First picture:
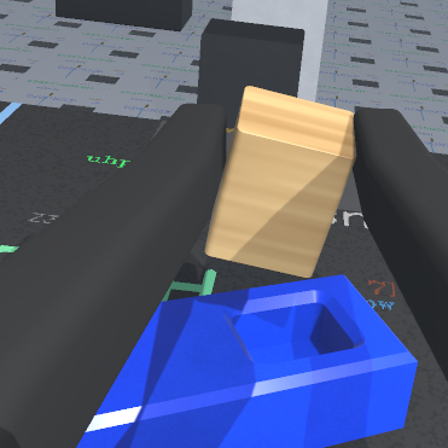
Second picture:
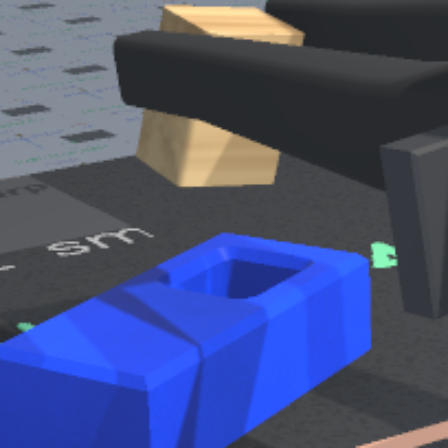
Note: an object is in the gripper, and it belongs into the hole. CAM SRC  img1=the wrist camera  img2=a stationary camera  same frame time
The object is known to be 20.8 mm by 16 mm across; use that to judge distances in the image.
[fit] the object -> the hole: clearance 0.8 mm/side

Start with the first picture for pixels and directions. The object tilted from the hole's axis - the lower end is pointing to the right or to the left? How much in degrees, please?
left, 9°
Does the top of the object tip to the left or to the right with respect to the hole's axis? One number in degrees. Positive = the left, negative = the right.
-9
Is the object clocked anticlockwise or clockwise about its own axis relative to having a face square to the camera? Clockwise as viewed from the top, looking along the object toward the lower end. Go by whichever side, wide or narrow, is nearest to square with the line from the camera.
anticlockwise
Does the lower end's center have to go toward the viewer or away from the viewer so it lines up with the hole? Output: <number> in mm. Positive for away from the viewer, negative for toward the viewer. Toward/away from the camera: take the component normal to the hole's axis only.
4.5
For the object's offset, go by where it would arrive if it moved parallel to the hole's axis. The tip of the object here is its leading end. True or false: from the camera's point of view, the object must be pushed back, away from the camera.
True
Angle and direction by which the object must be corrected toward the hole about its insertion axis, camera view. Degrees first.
24° counterclockwise
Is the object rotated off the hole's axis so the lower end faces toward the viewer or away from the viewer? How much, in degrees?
away, 10°
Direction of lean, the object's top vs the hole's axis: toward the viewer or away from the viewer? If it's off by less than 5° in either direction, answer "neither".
toward
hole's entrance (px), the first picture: (293, 324)
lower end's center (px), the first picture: (261, 240)
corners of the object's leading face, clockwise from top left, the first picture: (214, 203), (313, 226), (311, 279), (203, 255)
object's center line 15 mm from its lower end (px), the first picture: (280, 179)
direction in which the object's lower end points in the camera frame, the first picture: [-0.27, 0.79, 0.55]
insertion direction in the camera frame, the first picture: [-0.12, 0.90, 0.41]
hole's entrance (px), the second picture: (235, 271)
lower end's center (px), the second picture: (204, 169)
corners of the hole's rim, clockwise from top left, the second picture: (162, 281), (228, 248), (307, 261), (244, 296)
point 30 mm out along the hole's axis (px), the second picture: (230, 114)
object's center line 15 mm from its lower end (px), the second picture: (220, 90)
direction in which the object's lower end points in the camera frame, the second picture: [-0.18, 0.95, 0.27]
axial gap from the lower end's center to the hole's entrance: 22.0 mm
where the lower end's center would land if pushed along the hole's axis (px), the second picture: (209, 286)
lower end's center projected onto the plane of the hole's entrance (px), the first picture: (251, 332)
